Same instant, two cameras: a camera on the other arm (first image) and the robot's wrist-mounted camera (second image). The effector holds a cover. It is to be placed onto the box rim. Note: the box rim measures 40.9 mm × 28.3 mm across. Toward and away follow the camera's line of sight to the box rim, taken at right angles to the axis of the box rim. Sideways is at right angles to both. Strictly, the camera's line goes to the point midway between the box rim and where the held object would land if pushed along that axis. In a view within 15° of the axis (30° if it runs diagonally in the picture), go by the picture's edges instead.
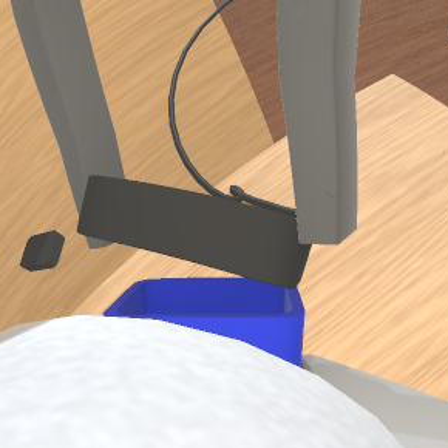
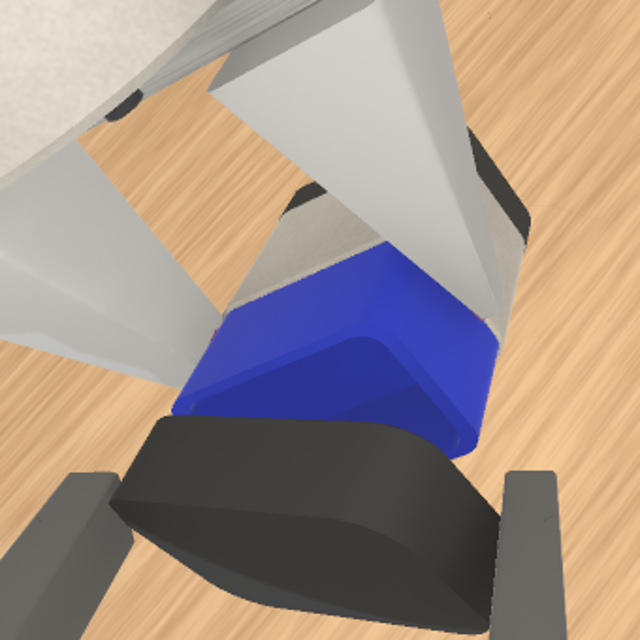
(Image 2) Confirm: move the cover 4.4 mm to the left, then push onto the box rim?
No. Swing the cover's tail end 3° to the right and 18° nearer to the camera, pivoting on its leading end. Turn it 11° anticlockwise, as seen from its tail end. Then make that move, and slide it straight on.

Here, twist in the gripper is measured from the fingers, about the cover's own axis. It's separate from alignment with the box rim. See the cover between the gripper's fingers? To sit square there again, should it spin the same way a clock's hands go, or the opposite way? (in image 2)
It should spin the same way as a clock's hands, by 21°.

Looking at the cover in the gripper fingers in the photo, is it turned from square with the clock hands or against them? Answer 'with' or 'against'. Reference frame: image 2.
against
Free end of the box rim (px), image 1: x=206, y=293
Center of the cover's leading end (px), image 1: x=194, y=254
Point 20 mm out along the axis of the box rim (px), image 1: x=203, y=203
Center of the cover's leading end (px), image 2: x=335, y=481
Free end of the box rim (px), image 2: x=323, y=426
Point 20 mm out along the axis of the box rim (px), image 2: x=275, y=545
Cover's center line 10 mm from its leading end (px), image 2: x=304, y=552
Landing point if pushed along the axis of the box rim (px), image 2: x=352, y=435
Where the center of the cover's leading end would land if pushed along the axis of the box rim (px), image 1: x=196, y=289

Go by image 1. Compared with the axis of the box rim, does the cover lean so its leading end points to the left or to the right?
Left

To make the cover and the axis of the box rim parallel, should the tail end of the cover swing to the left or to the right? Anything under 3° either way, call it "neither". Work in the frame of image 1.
Left

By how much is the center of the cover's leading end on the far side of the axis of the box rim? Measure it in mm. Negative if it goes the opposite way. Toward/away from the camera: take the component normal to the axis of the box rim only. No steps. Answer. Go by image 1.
3.8

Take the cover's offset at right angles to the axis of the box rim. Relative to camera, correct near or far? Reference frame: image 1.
Near
